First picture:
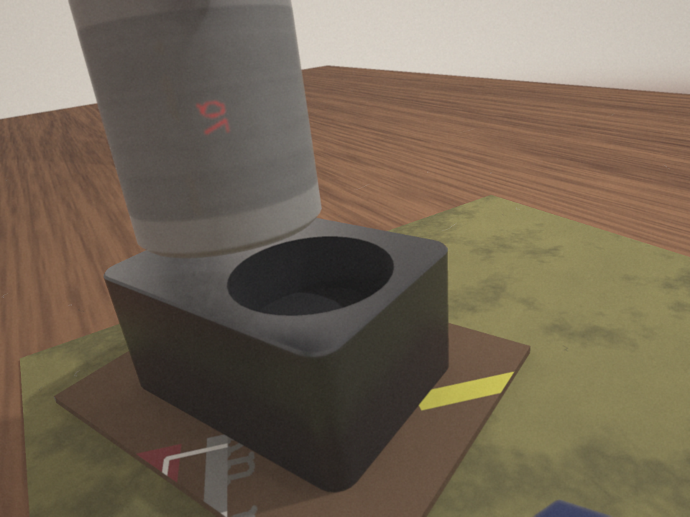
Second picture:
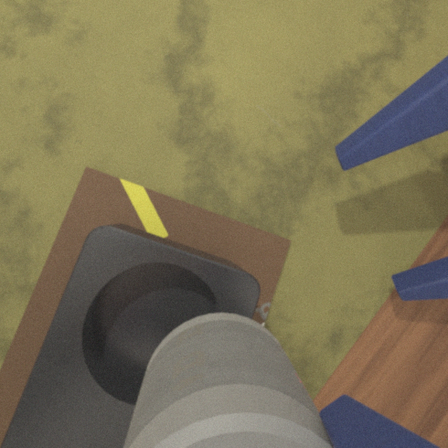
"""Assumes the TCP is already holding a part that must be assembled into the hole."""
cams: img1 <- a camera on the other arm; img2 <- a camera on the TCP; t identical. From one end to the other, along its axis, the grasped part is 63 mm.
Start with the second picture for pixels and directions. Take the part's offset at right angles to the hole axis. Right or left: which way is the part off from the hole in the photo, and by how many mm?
Right, 19.4 mm
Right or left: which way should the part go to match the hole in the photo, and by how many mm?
Left, 19.4 mm
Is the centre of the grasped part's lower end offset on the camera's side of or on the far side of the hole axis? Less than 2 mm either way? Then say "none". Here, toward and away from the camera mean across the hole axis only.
Far side
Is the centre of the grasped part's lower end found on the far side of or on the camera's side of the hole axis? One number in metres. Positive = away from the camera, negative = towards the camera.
0.0142
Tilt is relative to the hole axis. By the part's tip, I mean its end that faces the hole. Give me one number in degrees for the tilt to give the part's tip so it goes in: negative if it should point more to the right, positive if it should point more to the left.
+5°
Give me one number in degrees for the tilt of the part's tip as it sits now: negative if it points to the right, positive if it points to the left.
-5°
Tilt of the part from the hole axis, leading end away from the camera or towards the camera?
Towards
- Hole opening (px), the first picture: (310, 270)
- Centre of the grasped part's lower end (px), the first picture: (233, 226)
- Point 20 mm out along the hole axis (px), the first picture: (302, 211)
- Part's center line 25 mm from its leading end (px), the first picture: (212, 132)
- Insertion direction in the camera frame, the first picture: [0.10, 0.89, 0.44]
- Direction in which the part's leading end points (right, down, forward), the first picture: [0.12, 0.93, 0.36]
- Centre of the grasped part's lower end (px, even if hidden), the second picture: (218, 386)
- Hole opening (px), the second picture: (154, 332)
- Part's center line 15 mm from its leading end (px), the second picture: (221, 411)
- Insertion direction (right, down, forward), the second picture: [-0.18, 0.11, 0.98]
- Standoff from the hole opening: 0.0238 m
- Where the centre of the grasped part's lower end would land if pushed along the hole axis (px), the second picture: (210, 360)
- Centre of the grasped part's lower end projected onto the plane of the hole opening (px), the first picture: (248, 303)
